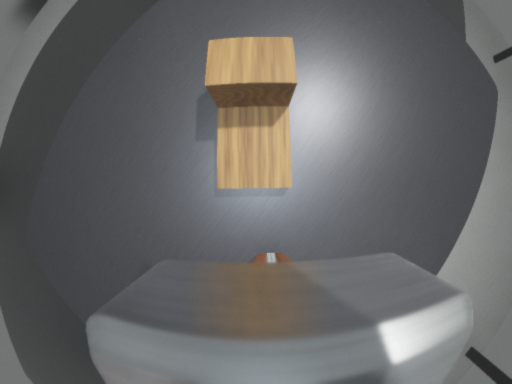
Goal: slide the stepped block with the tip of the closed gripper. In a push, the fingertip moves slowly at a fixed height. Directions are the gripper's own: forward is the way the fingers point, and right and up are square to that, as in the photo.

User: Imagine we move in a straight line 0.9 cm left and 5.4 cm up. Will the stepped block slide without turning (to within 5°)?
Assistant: Yes

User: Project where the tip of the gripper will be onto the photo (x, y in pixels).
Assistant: (254, 175)
